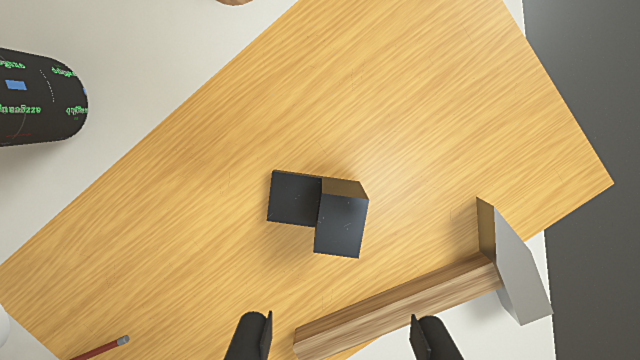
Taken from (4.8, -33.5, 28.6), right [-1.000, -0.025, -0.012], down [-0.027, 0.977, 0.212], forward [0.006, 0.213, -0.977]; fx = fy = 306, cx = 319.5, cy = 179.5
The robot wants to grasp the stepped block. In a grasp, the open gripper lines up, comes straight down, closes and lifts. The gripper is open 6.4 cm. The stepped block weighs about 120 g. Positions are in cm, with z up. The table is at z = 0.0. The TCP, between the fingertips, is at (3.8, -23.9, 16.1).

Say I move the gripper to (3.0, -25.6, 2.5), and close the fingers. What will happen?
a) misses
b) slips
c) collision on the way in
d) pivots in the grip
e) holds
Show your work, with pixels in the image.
Open fingertips: (306, 204) and (378, 205)
Their height above the table: 2.5 cm
Way in: clear.
The fingers overlap it by 3.9 cm from their tips.
Width at the pads: 3.7 cm
Once gripped, the pads press on it about 5° from head-on.
Weight: about 120 g
Center of mass: (330, 210), 1.0 cm horizontally from the middle of where it's gripped
The pads can hold that.
Answer: e
